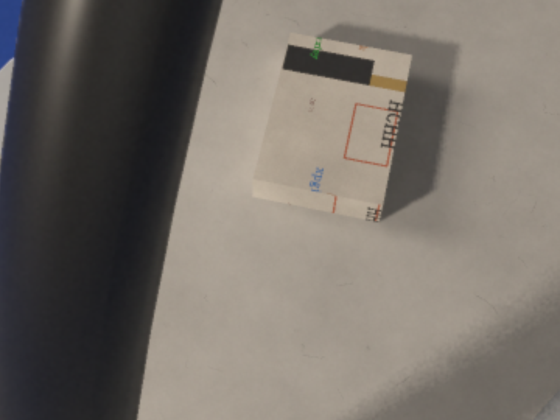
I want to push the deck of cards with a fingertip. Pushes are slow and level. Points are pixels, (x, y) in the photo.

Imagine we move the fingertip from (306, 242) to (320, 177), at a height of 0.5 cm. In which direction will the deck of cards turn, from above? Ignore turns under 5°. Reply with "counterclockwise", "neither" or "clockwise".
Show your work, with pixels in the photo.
In the photo, it goes mostly up.
The center of mass is at (333, 124). Projected to the push's height, it's at (332, 129).
The push's line passes through the center of mass.
Pushing up, through the center of mass, slides it with almost no turn.
Answer: neither
